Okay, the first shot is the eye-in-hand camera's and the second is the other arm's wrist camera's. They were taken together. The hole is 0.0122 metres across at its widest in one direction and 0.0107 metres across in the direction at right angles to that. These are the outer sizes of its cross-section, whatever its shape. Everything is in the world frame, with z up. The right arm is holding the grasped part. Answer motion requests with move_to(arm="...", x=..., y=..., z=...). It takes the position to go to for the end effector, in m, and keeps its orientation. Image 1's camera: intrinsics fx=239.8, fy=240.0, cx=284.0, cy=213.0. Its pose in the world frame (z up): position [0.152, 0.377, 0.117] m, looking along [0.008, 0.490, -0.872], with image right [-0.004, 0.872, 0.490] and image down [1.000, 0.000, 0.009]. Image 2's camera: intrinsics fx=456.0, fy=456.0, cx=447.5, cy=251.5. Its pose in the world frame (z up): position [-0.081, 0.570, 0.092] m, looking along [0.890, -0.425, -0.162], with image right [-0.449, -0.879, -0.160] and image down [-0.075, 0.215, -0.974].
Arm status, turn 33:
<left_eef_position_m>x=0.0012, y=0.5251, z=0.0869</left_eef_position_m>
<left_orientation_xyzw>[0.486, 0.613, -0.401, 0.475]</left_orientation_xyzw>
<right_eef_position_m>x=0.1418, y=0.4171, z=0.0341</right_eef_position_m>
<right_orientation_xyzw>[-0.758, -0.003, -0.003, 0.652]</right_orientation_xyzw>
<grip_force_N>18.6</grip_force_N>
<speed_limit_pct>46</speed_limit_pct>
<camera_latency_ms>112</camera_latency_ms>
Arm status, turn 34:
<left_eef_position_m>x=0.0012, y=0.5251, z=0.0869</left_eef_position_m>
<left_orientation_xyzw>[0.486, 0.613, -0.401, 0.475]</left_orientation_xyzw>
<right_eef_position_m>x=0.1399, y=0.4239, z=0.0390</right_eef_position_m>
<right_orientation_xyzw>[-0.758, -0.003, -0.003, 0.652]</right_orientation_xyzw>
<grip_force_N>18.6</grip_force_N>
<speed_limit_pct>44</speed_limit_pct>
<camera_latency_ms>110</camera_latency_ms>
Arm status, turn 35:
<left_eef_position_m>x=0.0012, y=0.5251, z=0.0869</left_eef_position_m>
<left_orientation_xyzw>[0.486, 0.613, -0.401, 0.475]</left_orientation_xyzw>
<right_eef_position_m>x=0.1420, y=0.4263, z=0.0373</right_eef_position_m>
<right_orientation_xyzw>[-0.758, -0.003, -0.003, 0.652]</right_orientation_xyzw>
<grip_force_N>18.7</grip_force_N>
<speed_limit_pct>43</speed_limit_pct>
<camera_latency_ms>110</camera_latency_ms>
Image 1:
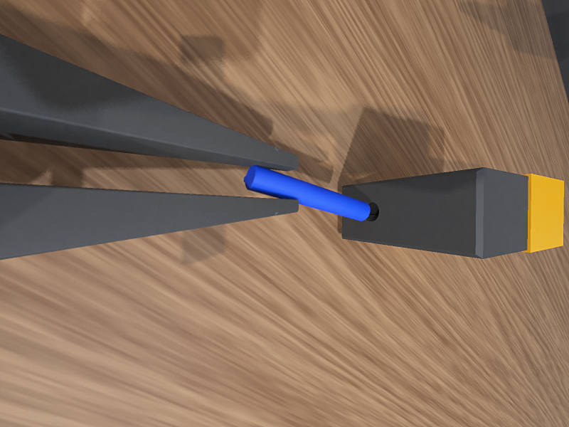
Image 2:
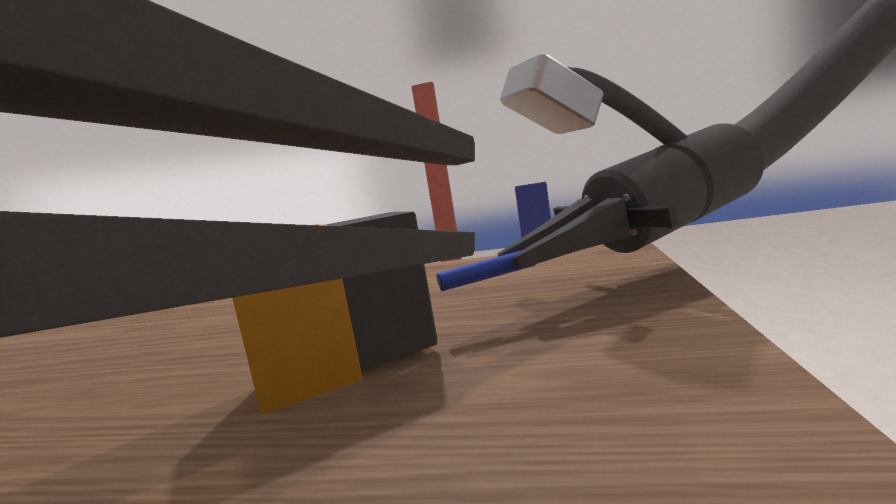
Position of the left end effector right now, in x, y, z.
x=0.0012, y=0.5251, z=0.0869
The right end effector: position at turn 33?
x=0.1418, y=0.4171, z=0.0341
